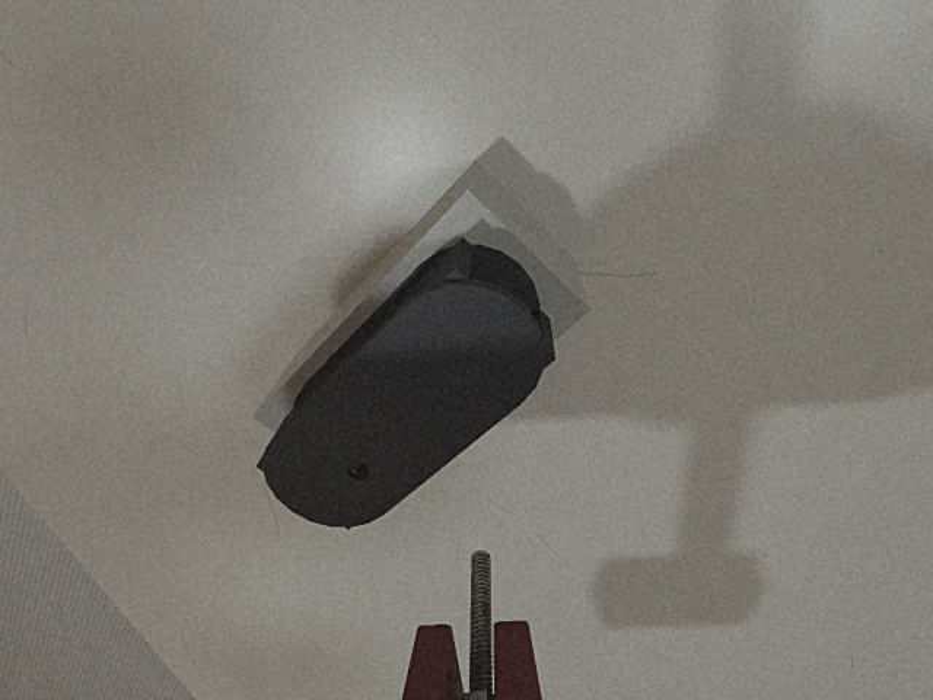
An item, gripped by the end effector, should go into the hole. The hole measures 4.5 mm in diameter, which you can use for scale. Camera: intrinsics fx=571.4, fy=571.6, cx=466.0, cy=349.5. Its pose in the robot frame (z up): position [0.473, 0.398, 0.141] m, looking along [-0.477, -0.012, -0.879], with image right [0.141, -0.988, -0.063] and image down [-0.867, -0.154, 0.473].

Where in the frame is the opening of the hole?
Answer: (358, 471)
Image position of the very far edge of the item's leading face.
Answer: (479, 562)
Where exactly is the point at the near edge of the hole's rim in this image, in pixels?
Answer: (359, 463)
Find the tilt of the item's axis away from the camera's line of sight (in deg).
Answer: 53
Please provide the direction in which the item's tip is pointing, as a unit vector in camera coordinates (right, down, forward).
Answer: [0.02, -0.54, 0.84]
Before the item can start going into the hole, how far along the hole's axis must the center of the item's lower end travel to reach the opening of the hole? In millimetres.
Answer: 8.2 mm
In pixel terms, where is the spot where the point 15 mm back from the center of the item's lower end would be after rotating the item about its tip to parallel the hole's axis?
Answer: (477, 623)
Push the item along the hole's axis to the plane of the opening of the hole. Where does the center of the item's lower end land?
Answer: (482, 525)
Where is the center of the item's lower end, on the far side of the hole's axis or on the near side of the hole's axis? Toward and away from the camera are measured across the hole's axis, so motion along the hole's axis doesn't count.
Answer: Far side
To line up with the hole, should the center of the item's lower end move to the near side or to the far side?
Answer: Near side
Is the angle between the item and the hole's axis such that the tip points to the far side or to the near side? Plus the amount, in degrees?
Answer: 4 degrees to the near side
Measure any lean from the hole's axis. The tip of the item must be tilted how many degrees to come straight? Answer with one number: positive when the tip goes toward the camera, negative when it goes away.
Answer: -4°
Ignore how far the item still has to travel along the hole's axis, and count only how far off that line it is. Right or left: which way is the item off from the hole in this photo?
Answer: It's off to the right.
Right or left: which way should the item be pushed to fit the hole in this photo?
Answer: It should be pushed to the left.
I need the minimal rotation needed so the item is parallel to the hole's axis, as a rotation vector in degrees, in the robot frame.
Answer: [-3, 4, 0]
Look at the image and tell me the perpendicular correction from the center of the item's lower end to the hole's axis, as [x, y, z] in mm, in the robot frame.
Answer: [9.5, 27.1, 0.0]
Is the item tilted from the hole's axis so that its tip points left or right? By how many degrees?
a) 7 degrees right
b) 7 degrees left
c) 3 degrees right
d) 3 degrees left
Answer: d
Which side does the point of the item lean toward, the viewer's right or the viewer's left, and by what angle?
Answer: The viewer's left, 3°
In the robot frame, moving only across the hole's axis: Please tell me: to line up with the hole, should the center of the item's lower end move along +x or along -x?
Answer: +x
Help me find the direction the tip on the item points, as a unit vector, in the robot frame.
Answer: [0.07, 0.05, -1.00]
